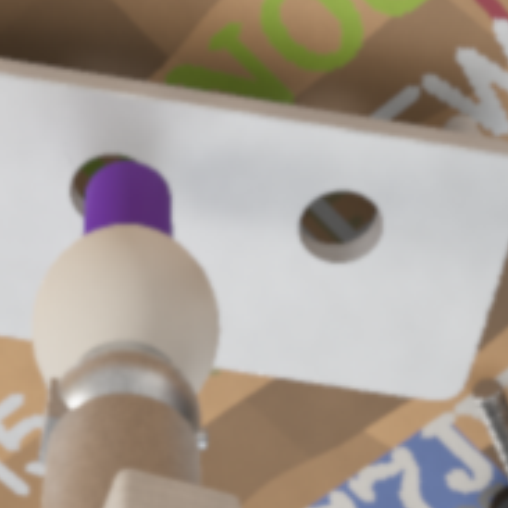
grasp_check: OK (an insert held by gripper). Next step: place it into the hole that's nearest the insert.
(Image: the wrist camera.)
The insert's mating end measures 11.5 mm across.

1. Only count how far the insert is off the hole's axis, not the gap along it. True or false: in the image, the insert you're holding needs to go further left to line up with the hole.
True
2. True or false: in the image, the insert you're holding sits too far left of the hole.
False
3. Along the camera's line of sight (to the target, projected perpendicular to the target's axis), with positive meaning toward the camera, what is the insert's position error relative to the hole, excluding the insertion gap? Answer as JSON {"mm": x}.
{"mm": 2.9}
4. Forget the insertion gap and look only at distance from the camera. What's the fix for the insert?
Move it away from the camera.
